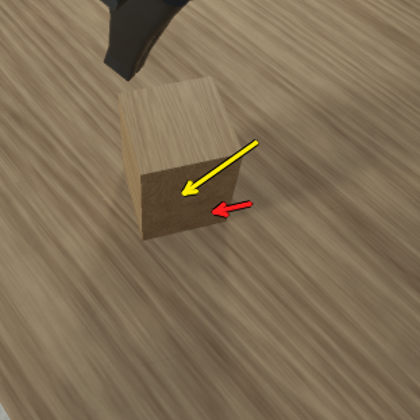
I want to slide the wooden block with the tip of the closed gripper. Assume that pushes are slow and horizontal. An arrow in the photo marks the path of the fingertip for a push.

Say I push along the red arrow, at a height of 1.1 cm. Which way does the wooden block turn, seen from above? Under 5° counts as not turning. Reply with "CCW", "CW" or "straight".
CW

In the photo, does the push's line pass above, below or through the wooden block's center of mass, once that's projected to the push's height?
Below it

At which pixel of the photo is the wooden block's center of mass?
(175, 161)

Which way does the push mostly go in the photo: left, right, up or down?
left
